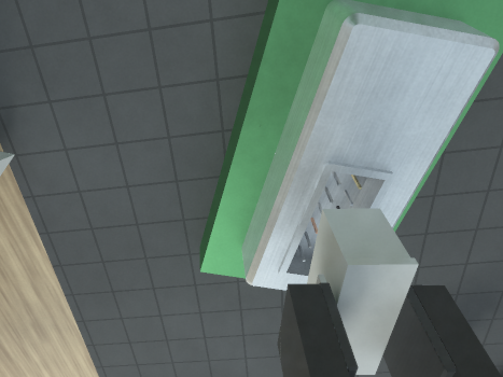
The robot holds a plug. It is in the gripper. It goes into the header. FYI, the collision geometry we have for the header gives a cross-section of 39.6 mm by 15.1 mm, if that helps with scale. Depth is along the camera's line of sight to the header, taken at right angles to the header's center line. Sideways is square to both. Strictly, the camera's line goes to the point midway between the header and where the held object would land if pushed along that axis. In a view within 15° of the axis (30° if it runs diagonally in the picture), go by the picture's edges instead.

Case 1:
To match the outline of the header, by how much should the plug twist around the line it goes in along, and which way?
Clockwise, 11°.

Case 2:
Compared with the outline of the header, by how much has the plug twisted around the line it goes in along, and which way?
Anticlockwise, 11°.

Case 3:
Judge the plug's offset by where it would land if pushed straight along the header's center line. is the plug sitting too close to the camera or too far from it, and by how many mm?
too far from the camera, 2.2 mm

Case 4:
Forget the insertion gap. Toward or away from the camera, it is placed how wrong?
Too far away from the camera

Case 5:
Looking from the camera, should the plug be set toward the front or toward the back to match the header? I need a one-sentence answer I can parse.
It should be set toward the front.

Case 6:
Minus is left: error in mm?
-2.0 mm

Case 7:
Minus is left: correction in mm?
2.0 mm
